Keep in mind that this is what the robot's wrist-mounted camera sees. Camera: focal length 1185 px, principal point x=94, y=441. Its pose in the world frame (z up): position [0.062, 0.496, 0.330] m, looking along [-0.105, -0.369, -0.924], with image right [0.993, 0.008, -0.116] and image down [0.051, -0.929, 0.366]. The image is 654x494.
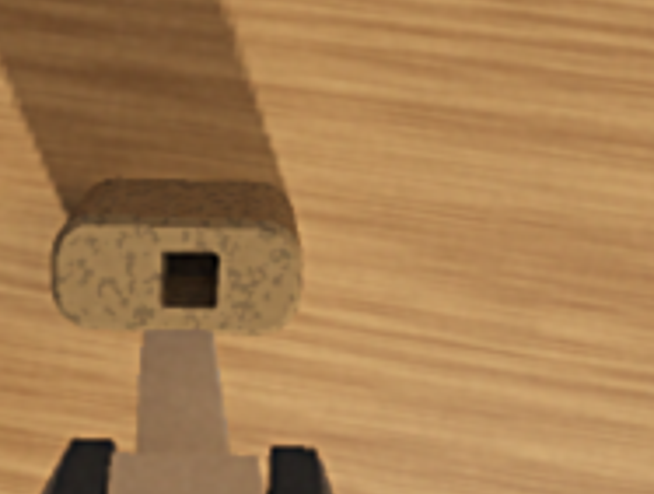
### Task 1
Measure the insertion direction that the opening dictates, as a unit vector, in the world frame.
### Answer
[0.00, 0.00, -1.00]
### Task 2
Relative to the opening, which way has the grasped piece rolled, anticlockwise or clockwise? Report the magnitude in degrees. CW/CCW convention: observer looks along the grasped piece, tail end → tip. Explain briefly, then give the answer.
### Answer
Across its tip, its midline runs from x=141, y=363 to x=213, y=364
Matched to the opening, that would run from x=141, y=363 to x=213, y=365
So it's rolled about 1° anticlockwise
=> anticlockwise, 1°
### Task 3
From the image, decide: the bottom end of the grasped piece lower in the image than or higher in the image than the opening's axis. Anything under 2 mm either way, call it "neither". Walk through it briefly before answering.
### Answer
Tip at x=177, y=364, opening at x=189, y=279
Gap along the axis ≈ 59.6 mm
Pushed straight in, it lands at x=192, y=277
Its miss has a component of 3.0 px toward the top of the picture
Scale that way ≈ 4.71 px/mm
Offset = 3.0 / 4.71 = 0.6 mm
=> neither
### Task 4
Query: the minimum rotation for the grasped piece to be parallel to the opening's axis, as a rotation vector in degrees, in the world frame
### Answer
[0, -4, 0]
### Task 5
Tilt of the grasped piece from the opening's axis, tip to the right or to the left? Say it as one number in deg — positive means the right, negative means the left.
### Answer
-4
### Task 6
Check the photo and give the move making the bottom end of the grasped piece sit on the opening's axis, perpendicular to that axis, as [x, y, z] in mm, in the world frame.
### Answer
[-0.6, -0.6, 0.0]
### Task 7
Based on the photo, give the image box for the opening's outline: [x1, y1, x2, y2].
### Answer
[158, 249, 220, 309]
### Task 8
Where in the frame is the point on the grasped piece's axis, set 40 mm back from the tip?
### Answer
x=180, y=459
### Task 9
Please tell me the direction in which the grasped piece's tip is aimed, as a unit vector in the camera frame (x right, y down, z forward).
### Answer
[0.05, -0.37, 0.93]
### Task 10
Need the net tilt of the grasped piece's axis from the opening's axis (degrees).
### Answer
4°
